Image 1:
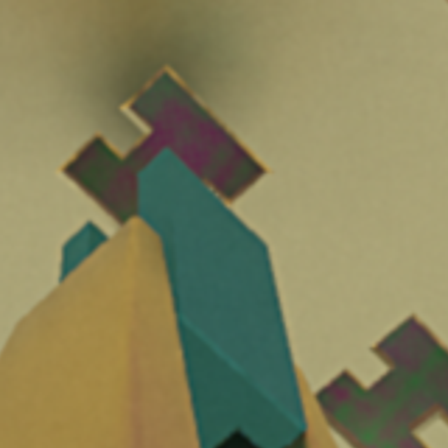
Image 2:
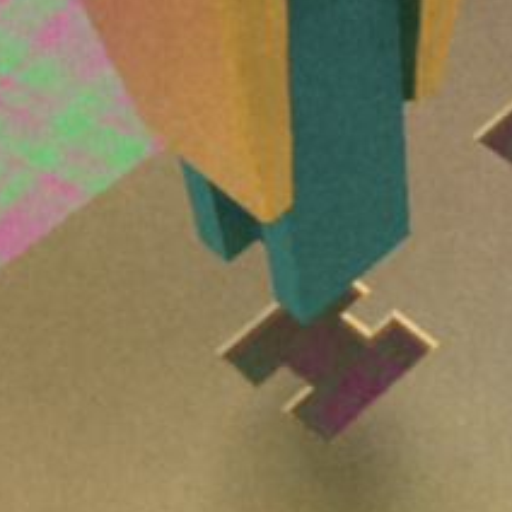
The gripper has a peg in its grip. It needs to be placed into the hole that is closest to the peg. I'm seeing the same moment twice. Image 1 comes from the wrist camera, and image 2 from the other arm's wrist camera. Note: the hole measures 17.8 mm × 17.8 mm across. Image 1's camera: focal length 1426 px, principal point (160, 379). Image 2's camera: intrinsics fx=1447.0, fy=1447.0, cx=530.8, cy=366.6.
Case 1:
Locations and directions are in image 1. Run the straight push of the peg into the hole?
Yes. It's lined up and straight, so guide it straight in.
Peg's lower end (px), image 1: (165, 243)
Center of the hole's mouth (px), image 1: (164, 173)
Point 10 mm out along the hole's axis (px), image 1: (166, 204)
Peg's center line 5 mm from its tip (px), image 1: (166, 262)
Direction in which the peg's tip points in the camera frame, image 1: [-0.02, -0.49, 0.87]
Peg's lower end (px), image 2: (306, 240)
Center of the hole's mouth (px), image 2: (327, 348)
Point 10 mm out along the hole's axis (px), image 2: (320, 301)
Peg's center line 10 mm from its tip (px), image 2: (296, 180)
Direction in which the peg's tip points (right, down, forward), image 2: [-0.04, 0.53, 0.85]
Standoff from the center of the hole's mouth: 22 mm
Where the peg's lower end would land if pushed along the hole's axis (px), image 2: (322, 350)
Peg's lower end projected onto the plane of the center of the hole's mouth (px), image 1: (161, 168)
